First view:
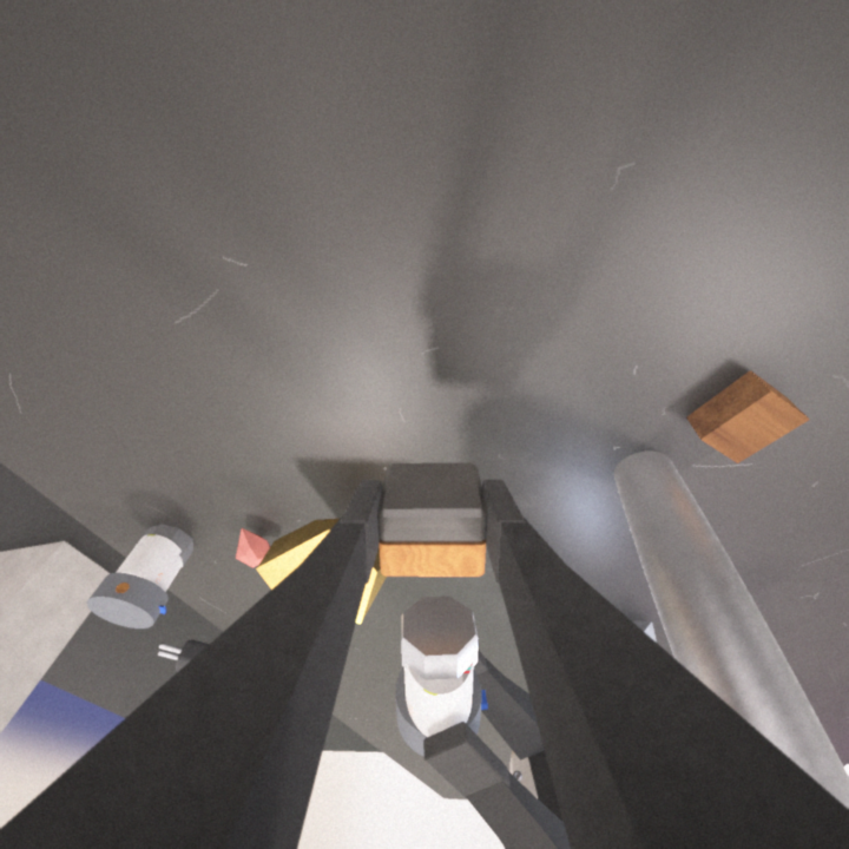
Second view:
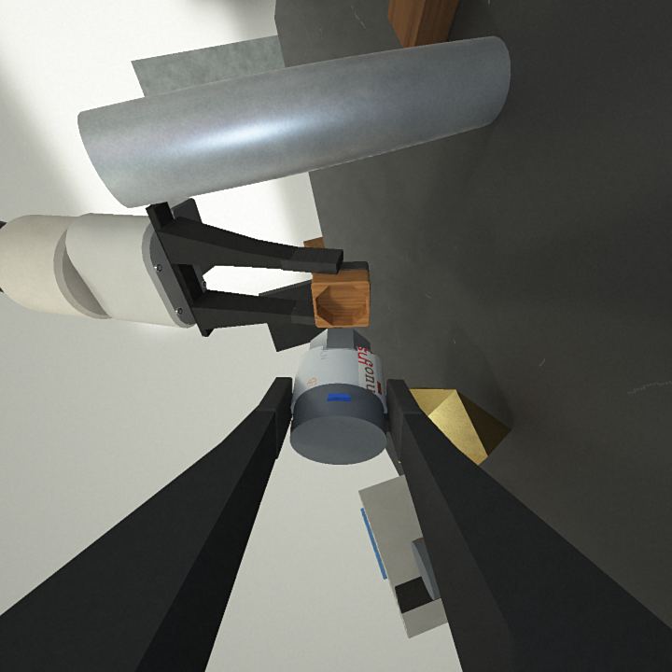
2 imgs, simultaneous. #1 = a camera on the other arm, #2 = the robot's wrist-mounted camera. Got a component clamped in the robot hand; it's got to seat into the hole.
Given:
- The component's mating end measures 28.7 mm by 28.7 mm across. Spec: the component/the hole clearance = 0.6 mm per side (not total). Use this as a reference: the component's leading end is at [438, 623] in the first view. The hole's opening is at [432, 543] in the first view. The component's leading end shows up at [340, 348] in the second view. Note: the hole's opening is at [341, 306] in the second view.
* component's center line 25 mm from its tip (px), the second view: [339, 388]
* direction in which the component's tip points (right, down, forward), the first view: [-0.01, -0.93, -0.37]
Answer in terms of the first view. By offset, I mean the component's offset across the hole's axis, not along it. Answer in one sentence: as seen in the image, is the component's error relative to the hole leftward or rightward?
Its error is rightward.
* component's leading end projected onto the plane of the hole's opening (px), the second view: [340, 303]
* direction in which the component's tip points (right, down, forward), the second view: [0.02, -0.68, 0.74]
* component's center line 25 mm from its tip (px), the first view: [438, 669]
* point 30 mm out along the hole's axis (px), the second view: [341, 341]
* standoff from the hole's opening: 37 mm
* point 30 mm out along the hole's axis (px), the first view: [432, 608]
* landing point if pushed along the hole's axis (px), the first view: [438, 543]
